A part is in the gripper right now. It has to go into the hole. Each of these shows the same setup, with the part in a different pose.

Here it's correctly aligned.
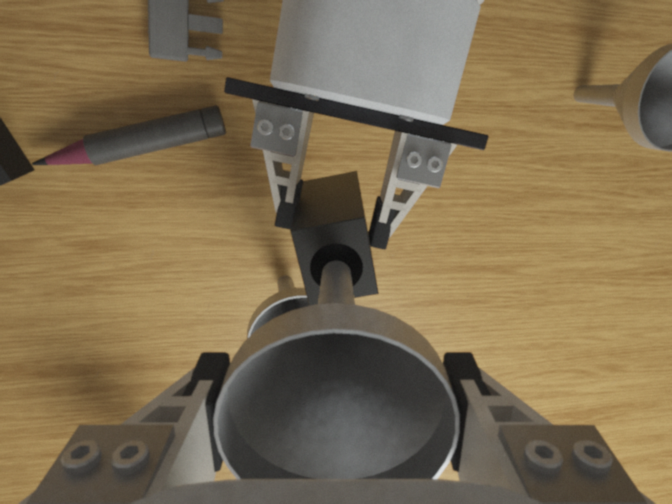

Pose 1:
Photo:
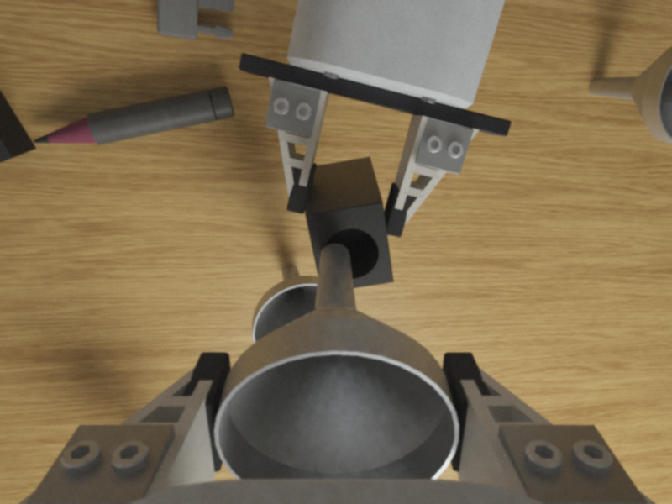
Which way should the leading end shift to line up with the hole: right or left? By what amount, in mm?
Right, 5.8 mm
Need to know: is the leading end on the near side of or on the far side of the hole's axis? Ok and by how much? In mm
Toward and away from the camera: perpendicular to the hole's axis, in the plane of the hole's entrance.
Near side, 0.7 mm
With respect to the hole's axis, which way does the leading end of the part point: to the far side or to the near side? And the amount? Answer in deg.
Near side, 7°
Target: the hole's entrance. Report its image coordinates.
(351, 254)

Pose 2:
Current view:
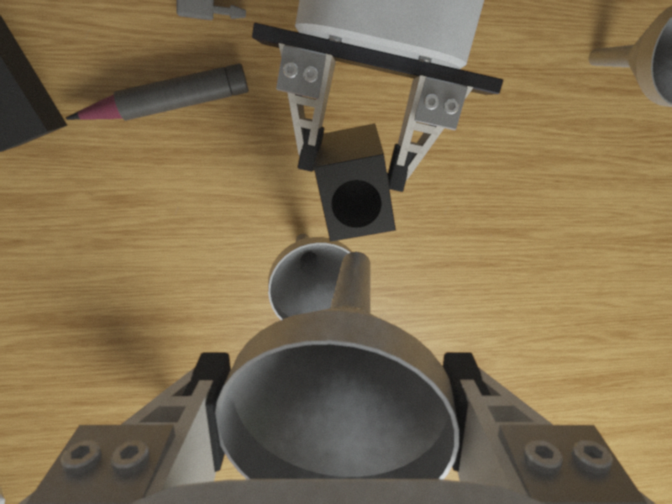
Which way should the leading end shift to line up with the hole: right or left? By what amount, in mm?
Right, 0.8 mm
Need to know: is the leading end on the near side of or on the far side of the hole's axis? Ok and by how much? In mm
Far side, 13.9 mm
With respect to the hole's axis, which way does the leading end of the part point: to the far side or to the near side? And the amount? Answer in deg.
Near side, 3°
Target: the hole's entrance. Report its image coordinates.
(356, 204)

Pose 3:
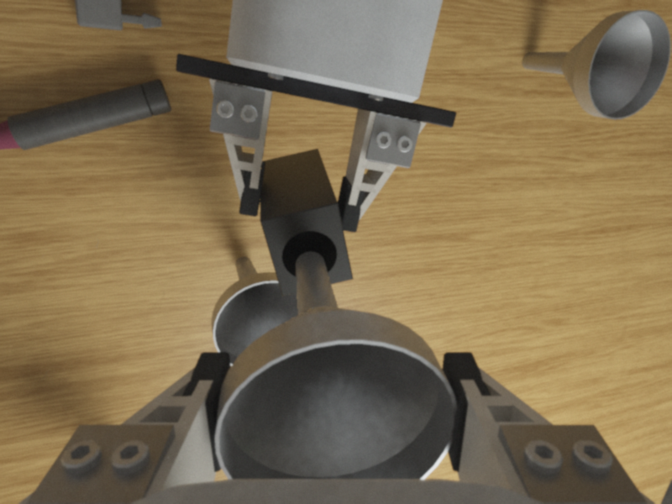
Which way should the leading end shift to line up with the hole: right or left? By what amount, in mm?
Right, 0.4 mm
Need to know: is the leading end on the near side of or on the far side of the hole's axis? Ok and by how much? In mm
Far side, 2.2 mm
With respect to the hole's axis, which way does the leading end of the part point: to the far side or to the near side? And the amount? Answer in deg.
0°
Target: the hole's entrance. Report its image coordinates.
(309, 256)

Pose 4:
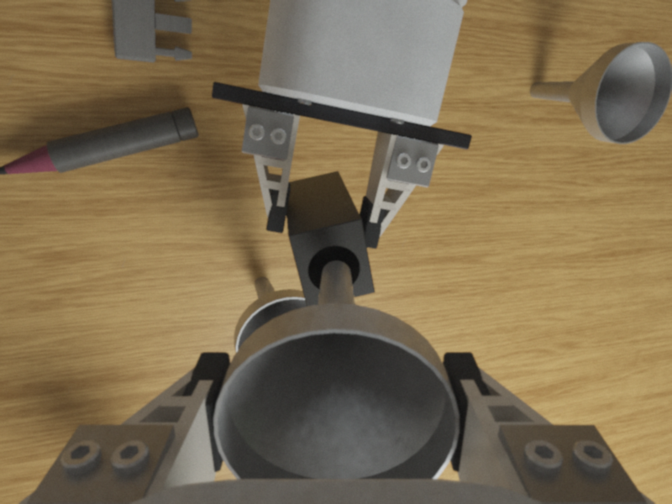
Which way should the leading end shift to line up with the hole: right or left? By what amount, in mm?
Left, 0.4 mm
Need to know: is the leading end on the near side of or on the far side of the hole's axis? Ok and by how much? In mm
Near side, 1.8 mm
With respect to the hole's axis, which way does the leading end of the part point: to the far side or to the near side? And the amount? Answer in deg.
Far side, 2°
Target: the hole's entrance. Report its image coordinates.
(334, 269)

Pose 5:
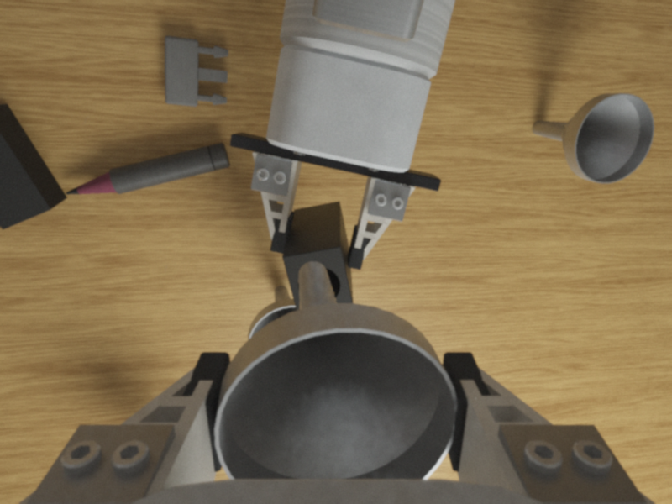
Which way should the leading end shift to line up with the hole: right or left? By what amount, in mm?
Right, 3.0 mm
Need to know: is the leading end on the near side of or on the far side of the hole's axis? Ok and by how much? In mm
Near side, 27.0 mm
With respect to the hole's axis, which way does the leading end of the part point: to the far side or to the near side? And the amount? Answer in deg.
Far side, 1°
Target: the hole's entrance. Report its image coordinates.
(319, 286)

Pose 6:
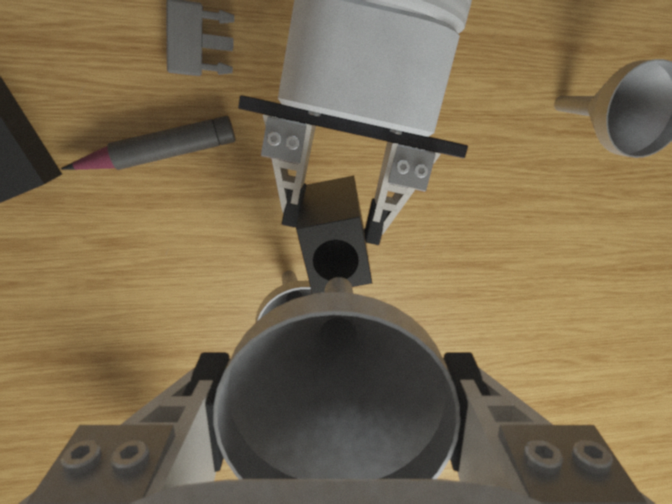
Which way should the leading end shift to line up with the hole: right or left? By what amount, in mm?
Left, 1.2 mm
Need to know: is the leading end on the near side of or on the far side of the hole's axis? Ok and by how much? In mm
Near side, 1.9 mm
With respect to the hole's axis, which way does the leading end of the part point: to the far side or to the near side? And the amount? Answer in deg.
Far side, 7°
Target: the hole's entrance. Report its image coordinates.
(335, 261)
